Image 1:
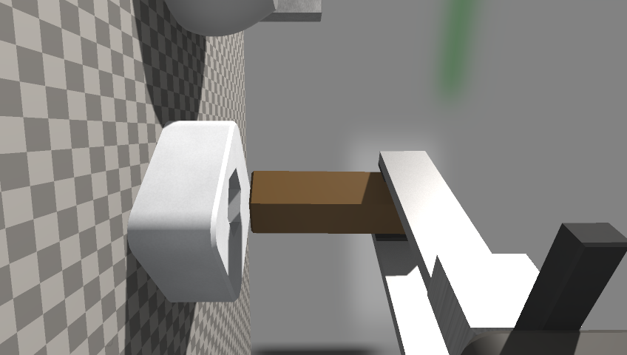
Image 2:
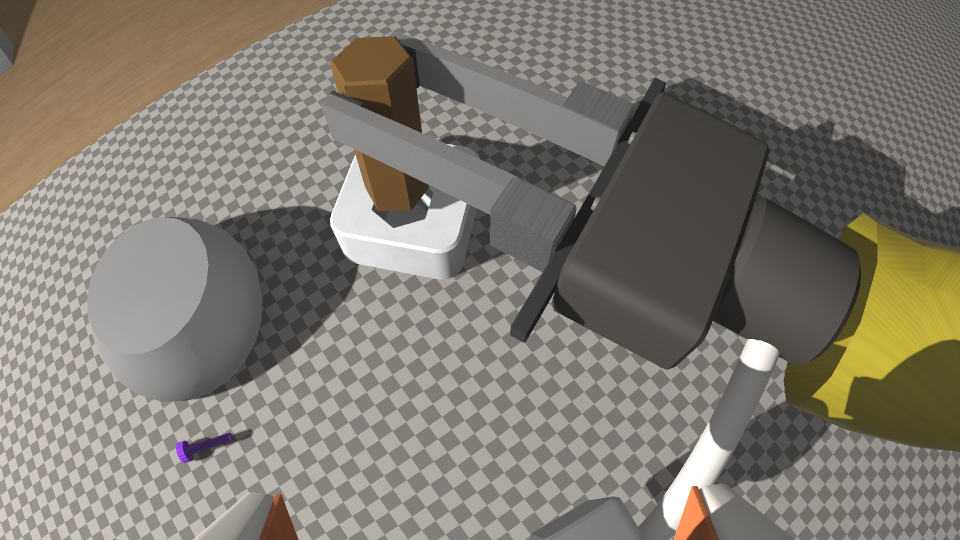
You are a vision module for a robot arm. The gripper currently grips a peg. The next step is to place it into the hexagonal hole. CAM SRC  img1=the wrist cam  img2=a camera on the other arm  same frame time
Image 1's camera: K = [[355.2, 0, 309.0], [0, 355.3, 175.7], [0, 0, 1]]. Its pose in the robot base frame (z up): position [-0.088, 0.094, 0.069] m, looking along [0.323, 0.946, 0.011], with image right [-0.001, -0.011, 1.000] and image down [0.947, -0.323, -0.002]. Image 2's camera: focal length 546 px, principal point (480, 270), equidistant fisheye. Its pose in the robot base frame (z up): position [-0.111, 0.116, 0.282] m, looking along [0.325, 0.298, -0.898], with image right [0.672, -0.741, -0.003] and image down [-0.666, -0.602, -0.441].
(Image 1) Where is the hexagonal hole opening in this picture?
(234, 202)
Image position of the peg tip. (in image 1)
(253, 200)
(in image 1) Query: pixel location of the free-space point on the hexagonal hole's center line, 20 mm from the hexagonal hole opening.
(275, 202)
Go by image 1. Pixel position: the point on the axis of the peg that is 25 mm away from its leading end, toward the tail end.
(302, 200)
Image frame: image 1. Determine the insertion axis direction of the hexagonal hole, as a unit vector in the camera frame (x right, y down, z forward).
[-1.00, 0.00, -0.01]
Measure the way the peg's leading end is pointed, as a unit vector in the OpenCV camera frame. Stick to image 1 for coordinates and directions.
[-1.00, -0.01, -0.03]
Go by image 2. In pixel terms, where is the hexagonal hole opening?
(402, 200)
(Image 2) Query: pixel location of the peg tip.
(397, 188)
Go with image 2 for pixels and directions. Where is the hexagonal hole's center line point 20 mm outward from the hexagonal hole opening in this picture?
(397, 179)
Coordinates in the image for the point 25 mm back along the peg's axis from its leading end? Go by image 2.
(391, 159)
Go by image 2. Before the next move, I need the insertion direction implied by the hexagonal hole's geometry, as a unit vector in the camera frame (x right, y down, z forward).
[0.00, 0.44, 0.90]
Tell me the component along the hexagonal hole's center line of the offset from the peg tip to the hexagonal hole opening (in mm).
8.9
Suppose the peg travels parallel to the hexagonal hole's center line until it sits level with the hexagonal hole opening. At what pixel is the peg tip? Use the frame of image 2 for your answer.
(399, 198)
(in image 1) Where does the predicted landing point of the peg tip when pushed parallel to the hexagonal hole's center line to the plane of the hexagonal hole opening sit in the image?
(235, 200)
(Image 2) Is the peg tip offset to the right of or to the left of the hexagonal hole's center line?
left
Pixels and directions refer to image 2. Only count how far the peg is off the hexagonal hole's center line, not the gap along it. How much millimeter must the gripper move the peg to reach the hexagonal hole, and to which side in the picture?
1.3 mm to the right
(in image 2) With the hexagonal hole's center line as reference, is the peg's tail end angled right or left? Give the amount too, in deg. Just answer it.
0°
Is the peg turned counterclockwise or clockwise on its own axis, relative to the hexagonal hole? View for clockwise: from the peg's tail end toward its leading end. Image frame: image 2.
clockwise
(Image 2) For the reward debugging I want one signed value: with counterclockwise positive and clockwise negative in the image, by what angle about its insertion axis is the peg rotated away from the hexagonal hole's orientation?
-19°
